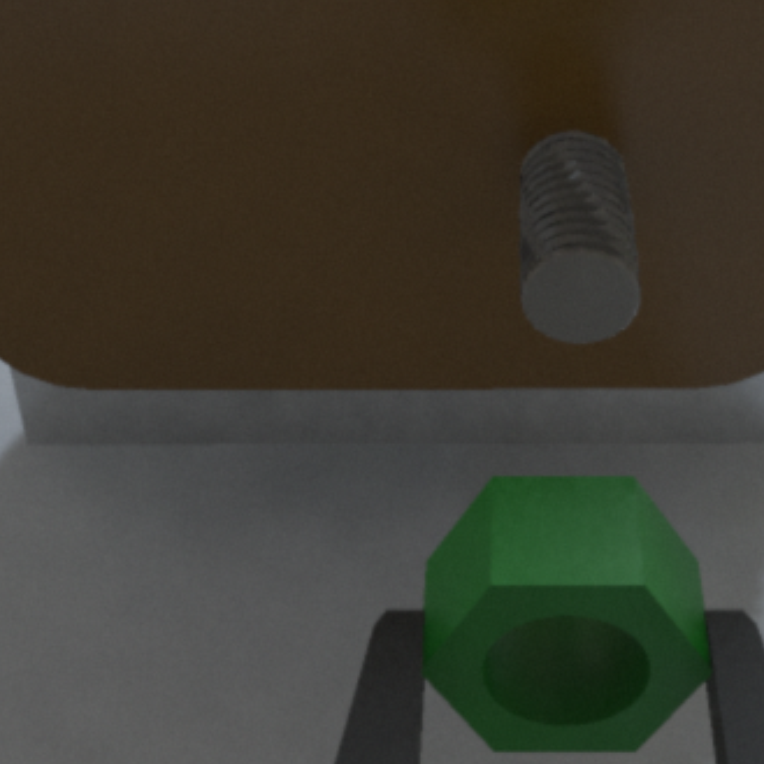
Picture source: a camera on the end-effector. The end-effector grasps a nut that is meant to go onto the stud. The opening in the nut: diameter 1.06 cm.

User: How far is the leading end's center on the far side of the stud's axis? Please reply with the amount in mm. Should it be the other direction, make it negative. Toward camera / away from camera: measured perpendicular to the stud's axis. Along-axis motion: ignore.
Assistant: 4.0

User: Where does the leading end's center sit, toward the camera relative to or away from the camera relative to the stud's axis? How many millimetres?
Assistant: Away, 4.0 mm
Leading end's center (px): (561, 557)
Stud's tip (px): (581, 300)
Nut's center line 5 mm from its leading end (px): (564, 622)
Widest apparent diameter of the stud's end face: 119 px
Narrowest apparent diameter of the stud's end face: 92 px
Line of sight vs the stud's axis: 41 degrees
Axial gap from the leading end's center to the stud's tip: 21.0 mm
